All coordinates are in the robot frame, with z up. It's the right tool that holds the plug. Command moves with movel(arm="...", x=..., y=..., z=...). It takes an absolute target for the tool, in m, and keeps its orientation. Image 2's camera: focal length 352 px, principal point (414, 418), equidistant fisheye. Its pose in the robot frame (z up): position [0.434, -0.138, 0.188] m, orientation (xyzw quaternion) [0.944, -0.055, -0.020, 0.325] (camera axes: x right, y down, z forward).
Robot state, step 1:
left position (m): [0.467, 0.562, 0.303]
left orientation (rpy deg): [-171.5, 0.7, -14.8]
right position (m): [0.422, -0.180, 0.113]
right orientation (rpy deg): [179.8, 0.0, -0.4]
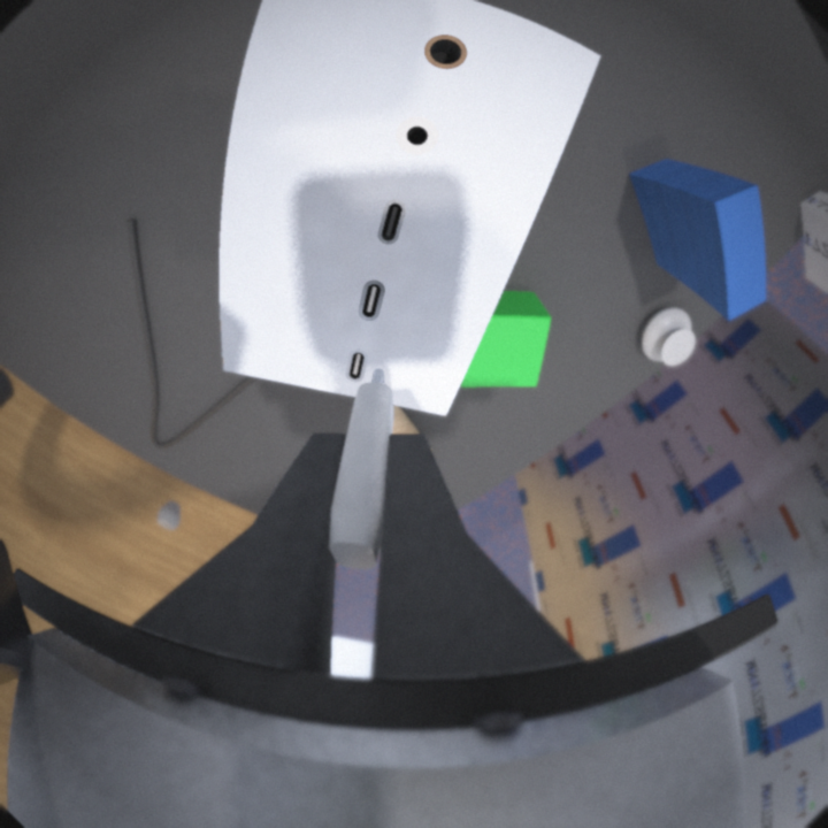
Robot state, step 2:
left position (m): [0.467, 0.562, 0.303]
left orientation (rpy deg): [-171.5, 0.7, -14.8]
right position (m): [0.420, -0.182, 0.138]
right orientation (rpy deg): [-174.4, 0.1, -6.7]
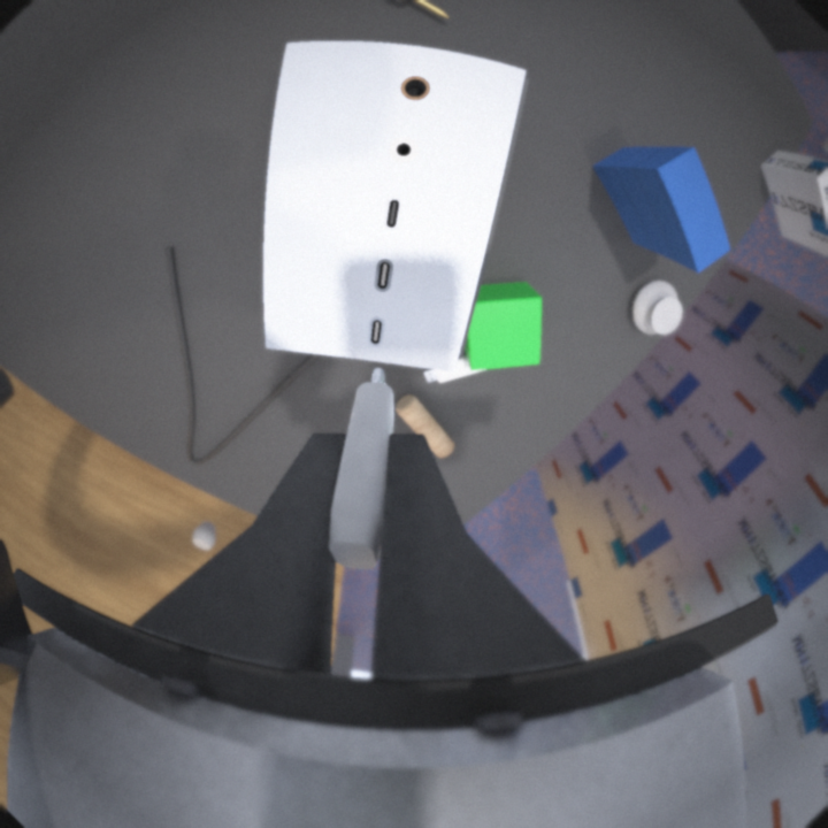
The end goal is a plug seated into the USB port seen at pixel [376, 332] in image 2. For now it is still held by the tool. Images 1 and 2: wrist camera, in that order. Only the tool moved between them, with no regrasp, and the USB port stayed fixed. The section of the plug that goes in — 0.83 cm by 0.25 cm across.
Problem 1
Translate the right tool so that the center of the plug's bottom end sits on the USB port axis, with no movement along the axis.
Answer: movel(arm="right", x=0.415, y=-0.186, z=0.138)
